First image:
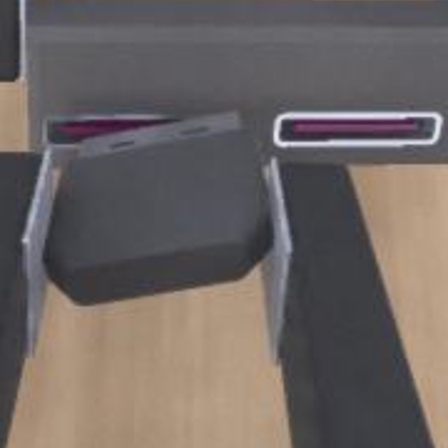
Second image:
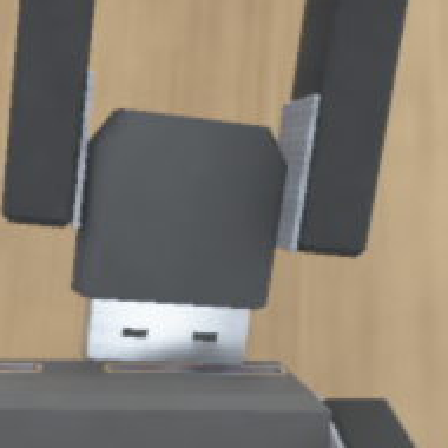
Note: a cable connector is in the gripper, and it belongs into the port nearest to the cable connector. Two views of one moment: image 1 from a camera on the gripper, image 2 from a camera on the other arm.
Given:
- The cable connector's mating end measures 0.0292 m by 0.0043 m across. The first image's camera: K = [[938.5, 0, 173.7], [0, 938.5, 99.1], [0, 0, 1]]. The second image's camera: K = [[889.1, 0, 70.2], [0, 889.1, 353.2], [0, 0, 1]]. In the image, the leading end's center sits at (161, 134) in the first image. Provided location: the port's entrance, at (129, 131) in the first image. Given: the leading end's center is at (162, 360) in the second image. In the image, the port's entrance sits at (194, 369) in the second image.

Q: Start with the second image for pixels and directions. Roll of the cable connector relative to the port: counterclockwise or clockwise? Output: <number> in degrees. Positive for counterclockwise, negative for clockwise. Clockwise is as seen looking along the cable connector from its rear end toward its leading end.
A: 14
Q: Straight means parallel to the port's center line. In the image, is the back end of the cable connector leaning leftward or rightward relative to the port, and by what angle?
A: Rightward, 5°
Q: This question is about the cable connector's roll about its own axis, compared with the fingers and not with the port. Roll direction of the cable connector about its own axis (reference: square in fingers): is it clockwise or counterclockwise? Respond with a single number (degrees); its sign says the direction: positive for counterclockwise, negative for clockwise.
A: 14
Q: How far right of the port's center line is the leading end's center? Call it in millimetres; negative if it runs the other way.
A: -5.7
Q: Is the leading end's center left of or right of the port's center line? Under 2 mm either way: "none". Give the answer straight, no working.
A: left
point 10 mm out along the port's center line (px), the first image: (132, 159)
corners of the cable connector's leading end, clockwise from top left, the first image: (81, 139), (238, 109), (243, 130), (87, 159)
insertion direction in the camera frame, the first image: [-0.09, -0.46, 0.88]
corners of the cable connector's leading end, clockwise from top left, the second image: (78, 354), (233, 361), (243, 367), (85, 360)
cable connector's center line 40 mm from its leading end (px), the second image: (191, 126)
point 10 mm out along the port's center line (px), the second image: (196, 312)
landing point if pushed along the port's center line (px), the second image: (162, 369)
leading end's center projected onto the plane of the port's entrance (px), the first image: (161, 130)
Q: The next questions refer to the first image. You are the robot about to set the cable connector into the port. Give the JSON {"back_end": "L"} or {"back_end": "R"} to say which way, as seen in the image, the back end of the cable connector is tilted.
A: {"back_end": "L"}
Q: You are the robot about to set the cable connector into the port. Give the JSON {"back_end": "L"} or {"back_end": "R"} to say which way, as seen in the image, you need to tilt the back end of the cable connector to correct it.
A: {"back_end": "R"}
